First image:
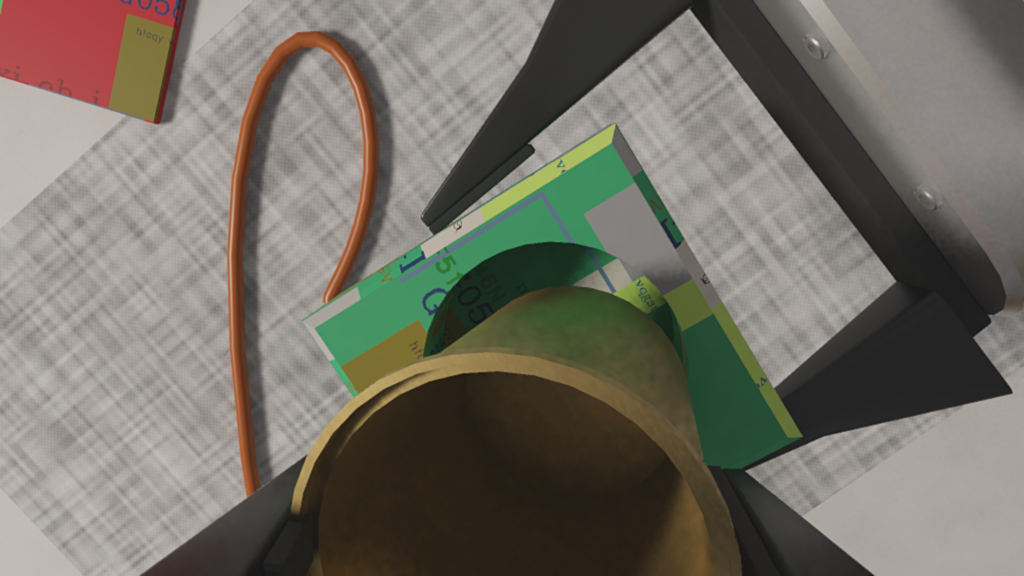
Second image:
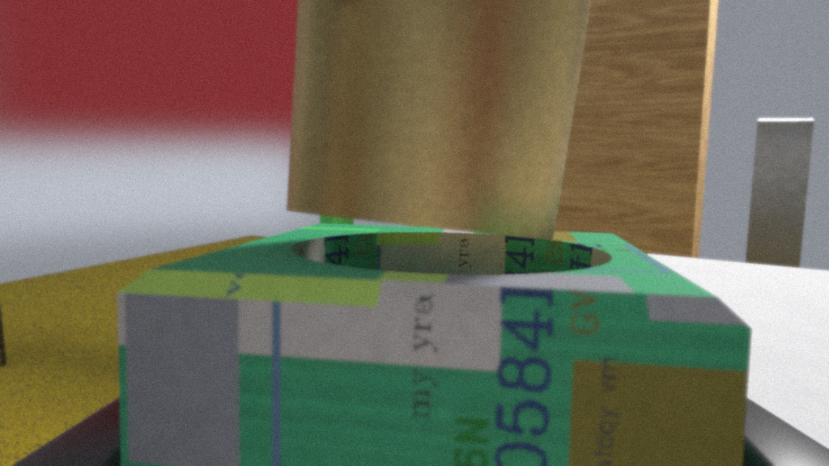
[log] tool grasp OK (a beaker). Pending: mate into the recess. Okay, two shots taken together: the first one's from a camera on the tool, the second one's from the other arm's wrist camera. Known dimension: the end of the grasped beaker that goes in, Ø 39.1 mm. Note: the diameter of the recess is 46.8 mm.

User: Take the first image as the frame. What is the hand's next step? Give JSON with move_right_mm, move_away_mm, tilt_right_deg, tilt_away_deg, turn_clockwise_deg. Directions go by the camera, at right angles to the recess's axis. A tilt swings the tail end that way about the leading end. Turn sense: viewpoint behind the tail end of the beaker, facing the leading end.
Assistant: {"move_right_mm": -3.5, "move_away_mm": -2.8, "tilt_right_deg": 7, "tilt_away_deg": 0, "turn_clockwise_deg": 0}
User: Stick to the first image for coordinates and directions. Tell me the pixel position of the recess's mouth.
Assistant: [553, 373]
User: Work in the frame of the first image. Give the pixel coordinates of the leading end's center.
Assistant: [571, 397]
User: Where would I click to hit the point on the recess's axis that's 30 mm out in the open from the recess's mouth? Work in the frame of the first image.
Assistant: [545, 443]
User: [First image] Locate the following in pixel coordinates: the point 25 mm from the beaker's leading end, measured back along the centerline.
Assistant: [548, 456]
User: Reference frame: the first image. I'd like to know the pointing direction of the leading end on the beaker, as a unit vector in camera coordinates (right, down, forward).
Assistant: [0.21, -0.18, 0.96]
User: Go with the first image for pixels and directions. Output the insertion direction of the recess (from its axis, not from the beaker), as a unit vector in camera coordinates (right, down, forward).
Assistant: [0.09, -0.20, 0.98]
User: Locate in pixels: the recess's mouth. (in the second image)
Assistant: [448, 248]
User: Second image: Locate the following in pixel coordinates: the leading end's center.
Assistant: [419, 224]
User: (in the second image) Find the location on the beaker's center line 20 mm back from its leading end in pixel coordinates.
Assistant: [434, 90]
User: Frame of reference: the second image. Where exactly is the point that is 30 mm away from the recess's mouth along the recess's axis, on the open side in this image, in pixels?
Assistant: [454, 44]
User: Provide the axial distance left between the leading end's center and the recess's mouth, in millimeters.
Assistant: 3
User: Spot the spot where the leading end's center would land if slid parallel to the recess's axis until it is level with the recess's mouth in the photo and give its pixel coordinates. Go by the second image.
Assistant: [419, 247]
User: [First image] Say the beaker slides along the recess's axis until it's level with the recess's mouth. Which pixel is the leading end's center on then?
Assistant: [572, 390]
